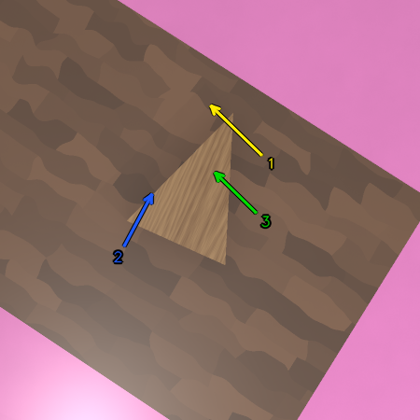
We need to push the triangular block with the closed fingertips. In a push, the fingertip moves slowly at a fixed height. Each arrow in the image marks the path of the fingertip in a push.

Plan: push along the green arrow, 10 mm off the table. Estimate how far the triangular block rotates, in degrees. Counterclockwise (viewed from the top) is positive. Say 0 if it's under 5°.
25
